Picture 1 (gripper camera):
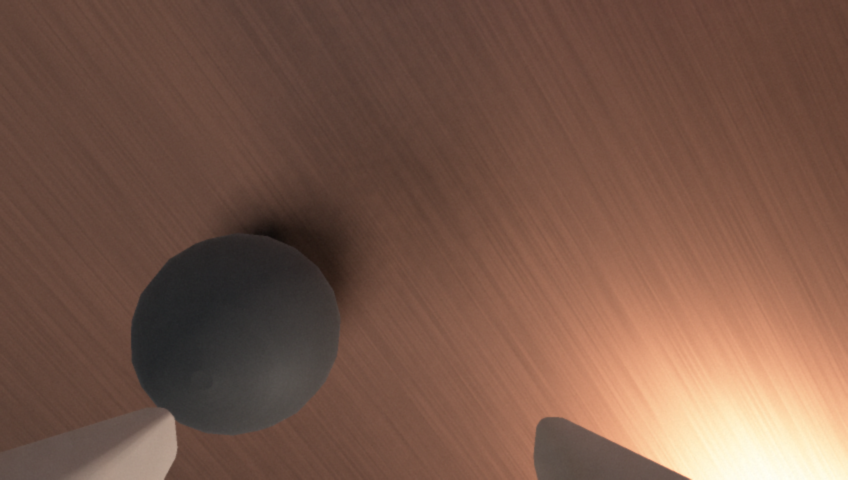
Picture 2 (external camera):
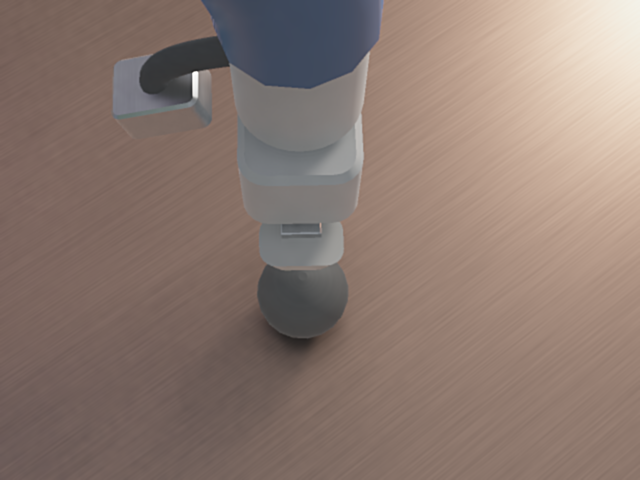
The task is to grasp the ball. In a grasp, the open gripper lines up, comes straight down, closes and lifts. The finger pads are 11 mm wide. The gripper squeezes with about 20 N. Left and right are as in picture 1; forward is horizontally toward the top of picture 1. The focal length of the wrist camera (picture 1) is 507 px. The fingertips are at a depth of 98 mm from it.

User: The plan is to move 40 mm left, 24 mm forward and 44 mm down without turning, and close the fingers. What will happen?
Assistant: A finger catches its edge, and pushes it aside.

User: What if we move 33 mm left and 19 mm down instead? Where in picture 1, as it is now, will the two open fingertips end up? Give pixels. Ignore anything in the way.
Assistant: (67, 383) and (371, 390)

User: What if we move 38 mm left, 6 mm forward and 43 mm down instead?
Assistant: (105, 318) and (360, 325)

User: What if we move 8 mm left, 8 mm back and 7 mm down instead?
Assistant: (158, 444) and (487, 452)

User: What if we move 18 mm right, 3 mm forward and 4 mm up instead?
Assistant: (261, 434) and (635, 442)

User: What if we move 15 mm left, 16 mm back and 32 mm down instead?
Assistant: (180, 412) and (445, 418)

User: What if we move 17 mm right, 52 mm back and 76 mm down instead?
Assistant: (338, 430) and (528, 434)

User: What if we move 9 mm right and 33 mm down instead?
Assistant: (272, 353) and (541, 360)
